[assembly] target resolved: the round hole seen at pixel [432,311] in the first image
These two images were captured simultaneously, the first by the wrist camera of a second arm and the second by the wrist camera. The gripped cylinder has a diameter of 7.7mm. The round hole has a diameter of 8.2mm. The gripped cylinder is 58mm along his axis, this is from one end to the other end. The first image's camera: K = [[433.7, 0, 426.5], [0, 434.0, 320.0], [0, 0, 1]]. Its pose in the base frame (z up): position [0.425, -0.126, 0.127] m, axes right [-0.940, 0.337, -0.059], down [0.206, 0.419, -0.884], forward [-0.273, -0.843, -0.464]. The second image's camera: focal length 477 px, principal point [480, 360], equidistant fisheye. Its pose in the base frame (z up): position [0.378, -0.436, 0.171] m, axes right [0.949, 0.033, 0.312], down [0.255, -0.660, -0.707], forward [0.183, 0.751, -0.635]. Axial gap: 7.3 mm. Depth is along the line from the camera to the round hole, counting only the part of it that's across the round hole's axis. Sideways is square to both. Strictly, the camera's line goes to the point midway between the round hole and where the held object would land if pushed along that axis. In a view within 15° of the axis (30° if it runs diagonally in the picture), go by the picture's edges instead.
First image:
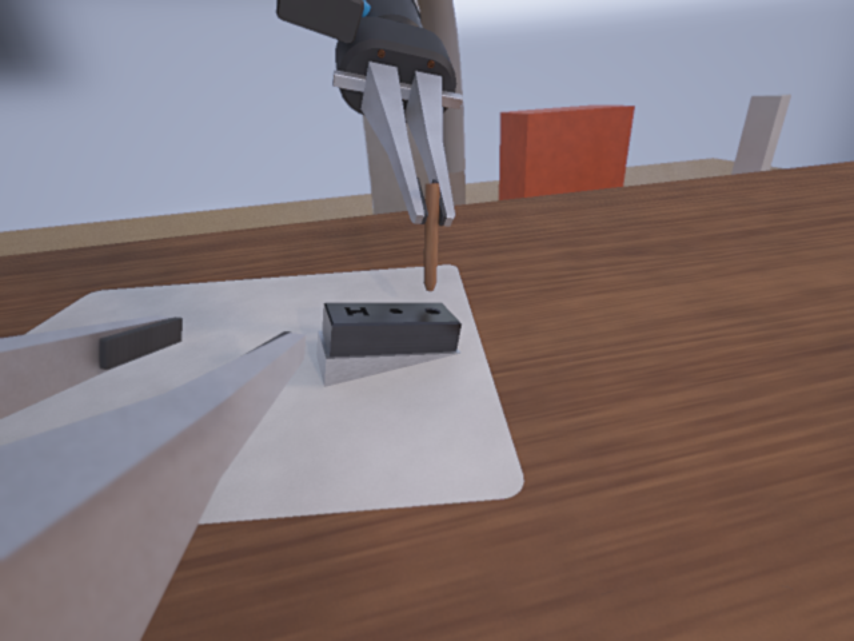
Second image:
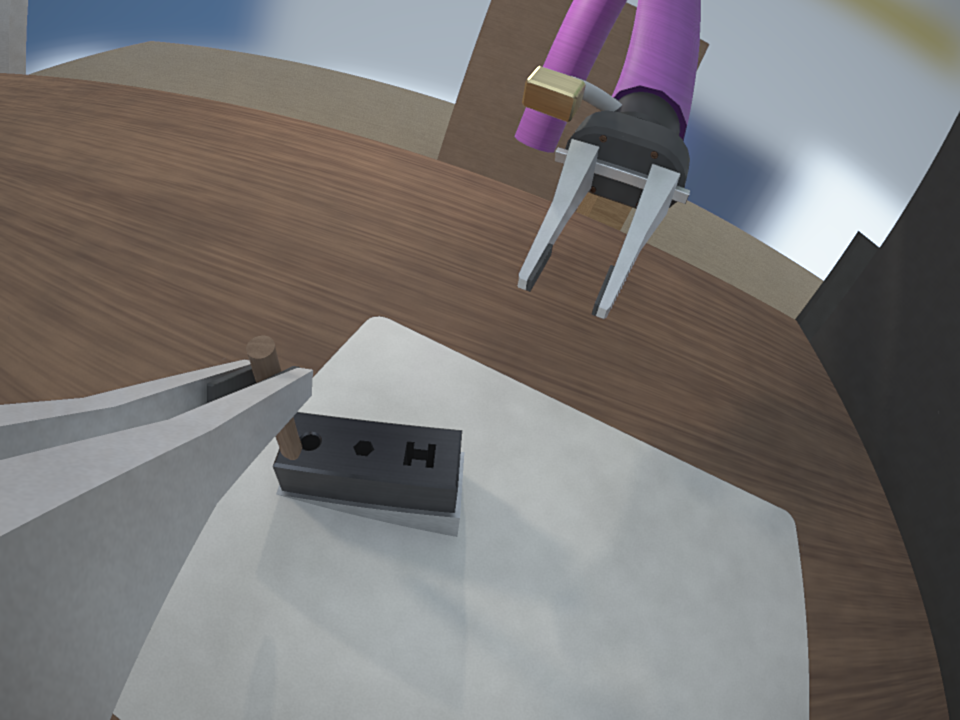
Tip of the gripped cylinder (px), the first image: [429, 290]
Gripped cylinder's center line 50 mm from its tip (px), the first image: [432, 200]
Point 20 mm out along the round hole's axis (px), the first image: [438, 276]
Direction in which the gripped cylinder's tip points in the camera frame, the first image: [-0.02, 0.96, 0.29]
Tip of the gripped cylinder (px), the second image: [293, 454]
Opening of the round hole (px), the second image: [309, 441]
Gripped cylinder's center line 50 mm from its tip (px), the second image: [266, 367]
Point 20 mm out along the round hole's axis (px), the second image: [301, 405]
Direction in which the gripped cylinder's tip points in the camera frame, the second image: [-0.17, 0.63, 0.76]
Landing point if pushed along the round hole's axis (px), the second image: [296, 466]
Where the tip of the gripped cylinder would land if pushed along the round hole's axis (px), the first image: [428, 302]

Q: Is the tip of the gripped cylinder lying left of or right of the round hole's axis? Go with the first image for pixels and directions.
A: Left

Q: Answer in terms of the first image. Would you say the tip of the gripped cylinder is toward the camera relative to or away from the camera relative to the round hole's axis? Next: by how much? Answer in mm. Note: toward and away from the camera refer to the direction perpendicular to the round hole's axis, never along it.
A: Away, 12 mm

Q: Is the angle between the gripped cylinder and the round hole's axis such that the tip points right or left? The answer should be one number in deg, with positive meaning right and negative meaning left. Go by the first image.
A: 7.3

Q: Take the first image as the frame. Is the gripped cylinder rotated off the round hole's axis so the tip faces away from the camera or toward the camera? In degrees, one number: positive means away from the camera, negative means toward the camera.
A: -6.2

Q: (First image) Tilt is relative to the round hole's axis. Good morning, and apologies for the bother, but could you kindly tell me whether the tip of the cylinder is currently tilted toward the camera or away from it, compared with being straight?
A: Toward

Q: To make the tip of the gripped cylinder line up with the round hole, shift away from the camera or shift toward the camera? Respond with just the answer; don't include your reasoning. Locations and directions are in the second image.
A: Away
